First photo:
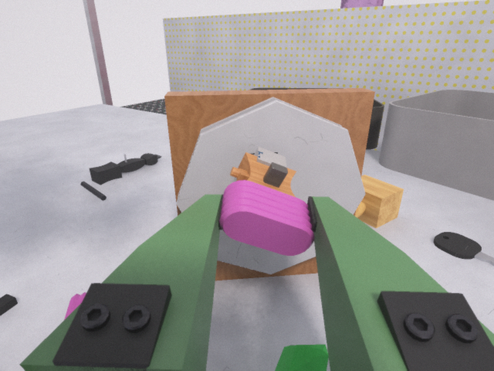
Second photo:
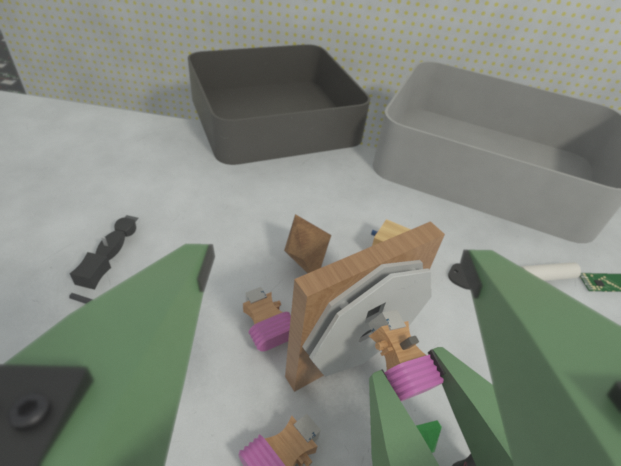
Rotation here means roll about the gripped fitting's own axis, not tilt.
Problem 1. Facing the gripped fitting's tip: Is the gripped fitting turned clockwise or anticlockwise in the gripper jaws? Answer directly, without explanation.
Anticlockwise
